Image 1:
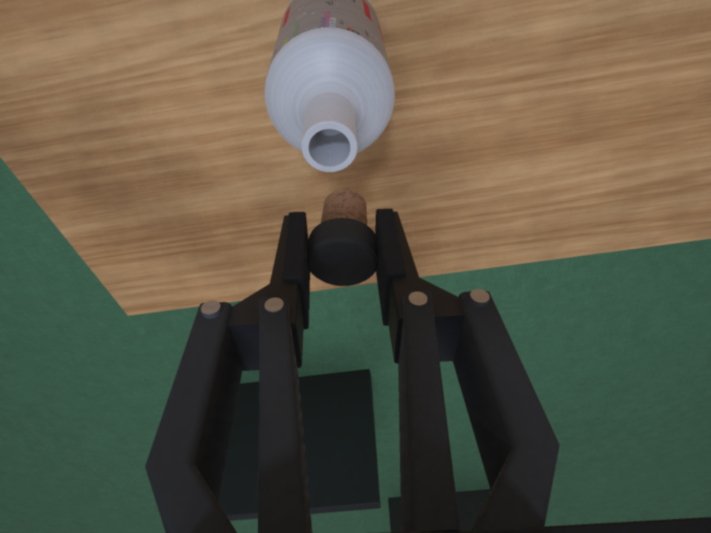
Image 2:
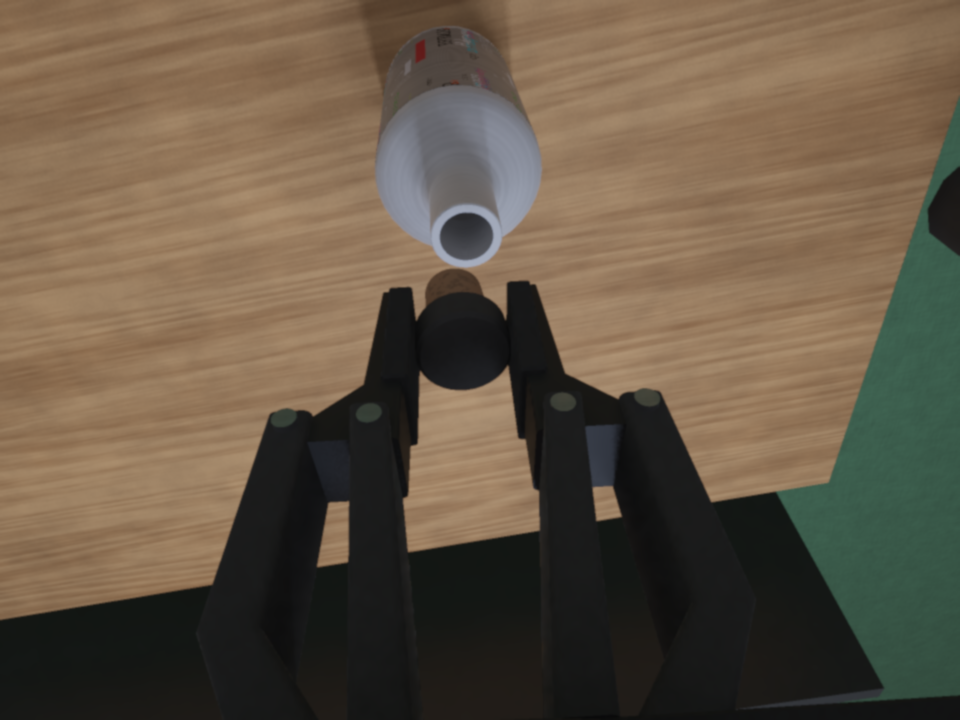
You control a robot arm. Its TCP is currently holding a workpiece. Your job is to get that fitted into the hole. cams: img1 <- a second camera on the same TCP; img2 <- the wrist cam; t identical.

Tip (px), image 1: x=345, y=206
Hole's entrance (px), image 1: x=329, y=148
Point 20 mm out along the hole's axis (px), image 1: x=329, y=176
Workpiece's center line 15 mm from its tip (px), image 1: x=343, y=236
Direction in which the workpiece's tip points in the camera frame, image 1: [0.03, -0.74, 0.67]
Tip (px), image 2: x=453, y=293
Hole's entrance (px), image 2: x=466, y=237
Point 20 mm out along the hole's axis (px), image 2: x=470, y=272
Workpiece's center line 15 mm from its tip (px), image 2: x=459, y=324
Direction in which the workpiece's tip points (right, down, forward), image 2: [-0.12, -0.59, 0.80]
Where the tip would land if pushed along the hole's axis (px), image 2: x=448, y=229
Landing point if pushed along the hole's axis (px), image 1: x=343, y=155
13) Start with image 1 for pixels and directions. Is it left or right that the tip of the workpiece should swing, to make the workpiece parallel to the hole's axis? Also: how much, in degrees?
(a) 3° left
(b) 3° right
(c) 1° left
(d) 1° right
a
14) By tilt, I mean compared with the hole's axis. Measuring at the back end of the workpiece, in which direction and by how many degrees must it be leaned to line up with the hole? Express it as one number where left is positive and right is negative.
-3°
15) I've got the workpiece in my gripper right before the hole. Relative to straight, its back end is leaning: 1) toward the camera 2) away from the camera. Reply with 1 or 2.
2
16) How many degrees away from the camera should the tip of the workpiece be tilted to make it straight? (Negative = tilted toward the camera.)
4°
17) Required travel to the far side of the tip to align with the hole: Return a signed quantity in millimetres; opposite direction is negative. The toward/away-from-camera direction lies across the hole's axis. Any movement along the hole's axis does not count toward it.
-3.0
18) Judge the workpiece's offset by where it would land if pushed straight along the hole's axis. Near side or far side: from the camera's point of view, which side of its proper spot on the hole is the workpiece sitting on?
Far side
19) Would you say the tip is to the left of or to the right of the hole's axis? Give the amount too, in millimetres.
Right, 5.5 mm
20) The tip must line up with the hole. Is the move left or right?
Left
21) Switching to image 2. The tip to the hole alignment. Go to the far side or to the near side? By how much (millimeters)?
Far side, 3.3 mm
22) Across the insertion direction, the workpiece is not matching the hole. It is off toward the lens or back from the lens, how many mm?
Toward the lens, 3.3 mm.
